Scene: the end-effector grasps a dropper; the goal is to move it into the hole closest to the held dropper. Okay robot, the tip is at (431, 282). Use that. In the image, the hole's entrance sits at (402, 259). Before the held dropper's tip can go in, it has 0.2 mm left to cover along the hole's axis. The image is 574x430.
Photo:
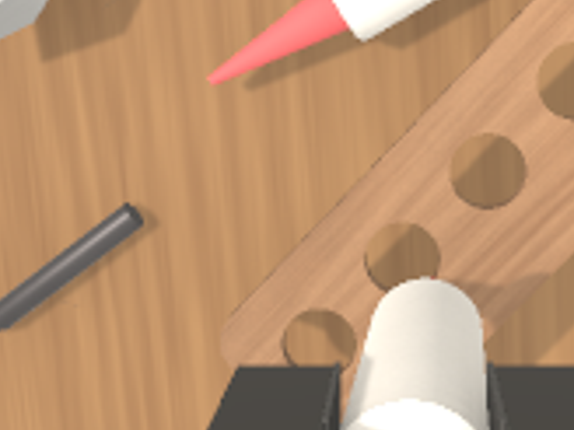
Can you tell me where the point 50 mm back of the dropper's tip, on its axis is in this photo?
(422, 368)
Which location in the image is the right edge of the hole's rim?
(440, 259)
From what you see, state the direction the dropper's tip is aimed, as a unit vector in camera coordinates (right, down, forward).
[0.04, -0.15, 0.99]
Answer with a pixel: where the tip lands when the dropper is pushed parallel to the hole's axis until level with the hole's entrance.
(431, 282)
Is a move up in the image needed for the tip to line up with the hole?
yes
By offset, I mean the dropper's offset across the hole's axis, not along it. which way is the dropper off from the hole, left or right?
right
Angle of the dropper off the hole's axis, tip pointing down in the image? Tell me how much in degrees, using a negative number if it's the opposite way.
0
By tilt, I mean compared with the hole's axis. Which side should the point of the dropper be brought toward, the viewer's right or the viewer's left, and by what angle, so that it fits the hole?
The viewer's left, 2°
